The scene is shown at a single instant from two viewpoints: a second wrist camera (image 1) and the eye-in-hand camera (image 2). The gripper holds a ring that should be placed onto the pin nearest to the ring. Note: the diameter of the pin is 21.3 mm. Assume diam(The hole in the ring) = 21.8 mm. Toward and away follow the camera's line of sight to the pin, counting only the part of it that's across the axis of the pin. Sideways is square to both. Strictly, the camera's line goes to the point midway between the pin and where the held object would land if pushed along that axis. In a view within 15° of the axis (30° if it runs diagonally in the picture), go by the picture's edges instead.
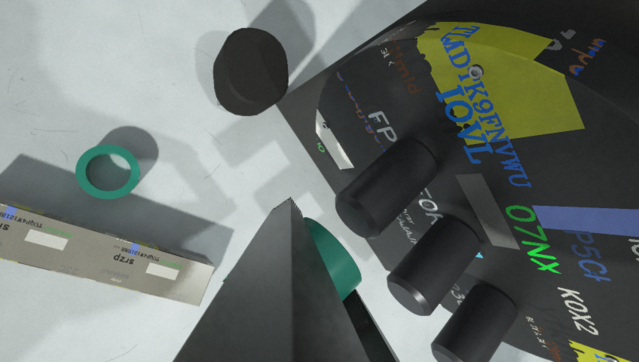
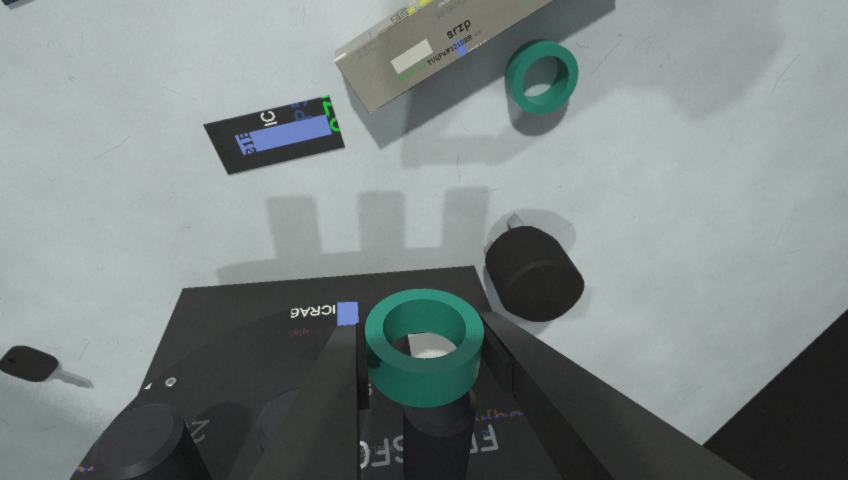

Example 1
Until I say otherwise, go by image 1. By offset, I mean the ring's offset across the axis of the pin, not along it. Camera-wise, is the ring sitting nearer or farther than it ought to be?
farther
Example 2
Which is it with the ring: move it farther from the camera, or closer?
Move it closer to the camera, 5.9 mm.
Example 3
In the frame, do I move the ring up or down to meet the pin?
up
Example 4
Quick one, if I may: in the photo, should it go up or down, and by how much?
Up, 2.2 mm
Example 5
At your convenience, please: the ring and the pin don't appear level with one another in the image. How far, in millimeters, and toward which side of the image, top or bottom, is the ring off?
Toward the bottom, 2.2 mm
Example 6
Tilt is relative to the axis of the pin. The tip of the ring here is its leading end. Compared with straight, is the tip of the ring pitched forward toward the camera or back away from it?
The tip is pitched forward toward the camera.
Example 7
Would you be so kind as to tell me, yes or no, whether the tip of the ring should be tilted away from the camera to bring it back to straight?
Yes
